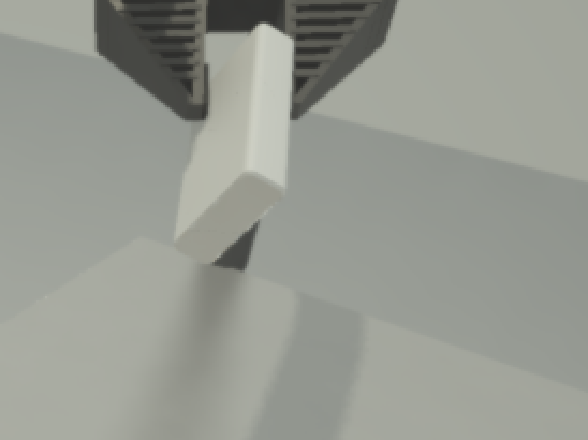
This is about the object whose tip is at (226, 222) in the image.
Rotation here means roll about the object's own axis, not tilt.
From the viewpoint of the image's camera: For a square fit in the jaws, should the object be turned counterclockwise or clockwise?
counterclockwise
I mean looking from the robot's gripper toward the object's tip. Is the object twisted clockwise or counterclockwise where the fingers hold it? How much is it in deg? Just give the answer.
counterclockwise, 31 degrees
